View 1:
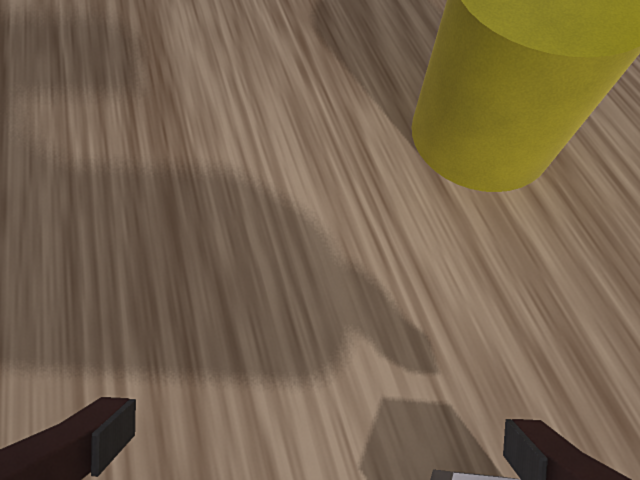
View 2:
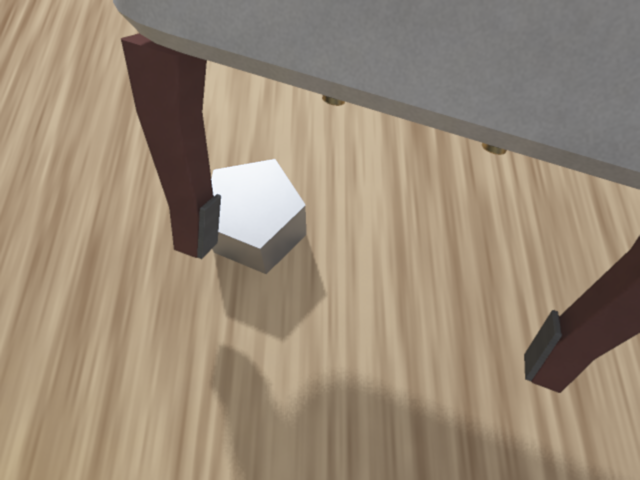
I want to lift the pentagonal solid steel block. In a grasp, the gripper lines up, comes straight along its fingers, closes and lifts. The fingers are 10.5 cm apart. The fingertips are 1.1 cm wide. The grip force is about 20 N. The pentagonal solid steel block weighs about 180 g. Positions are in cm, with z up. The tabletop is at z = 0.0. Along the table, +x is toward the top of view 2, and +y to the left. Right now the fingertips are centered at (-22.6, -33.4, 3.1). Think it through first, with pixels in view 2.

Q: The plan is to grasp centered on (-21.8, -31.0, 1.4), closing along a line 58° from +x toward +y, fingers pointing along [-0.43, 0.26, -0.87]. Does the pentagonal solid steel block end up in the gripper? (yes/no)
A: Open fingertips: (170, 229) and (418, 378)
Their height above the table: 1.4 cm
Way in: clear.
The fingers overlap it by 1.4 cm from their tips.
They only catch its edge, so the first finger pushes it aside.
Answer: no
